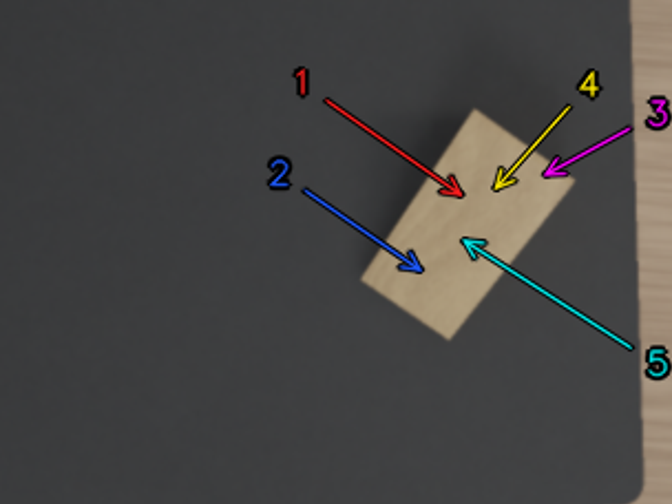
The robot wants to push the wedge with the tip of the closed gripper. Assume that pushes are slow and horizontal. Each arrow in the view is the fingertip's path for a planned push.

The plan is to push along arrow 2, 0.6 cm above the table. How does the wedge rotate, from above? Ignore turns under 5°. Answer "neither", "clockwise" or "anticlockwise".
anticlockwise
